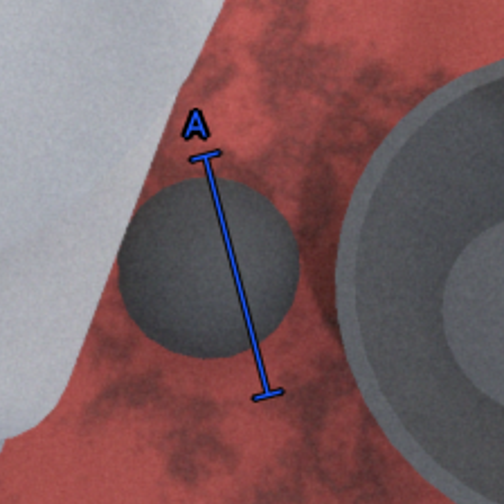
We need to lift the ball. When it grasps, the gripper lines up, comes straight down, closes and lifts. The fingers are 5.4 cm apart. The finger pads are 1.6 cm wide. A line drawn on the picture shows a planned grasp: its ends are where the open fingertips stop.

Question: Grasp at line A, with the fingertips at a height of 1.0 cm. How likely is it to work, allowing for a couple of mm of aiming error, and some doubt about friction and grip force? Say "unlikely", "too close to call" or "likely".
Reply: likely
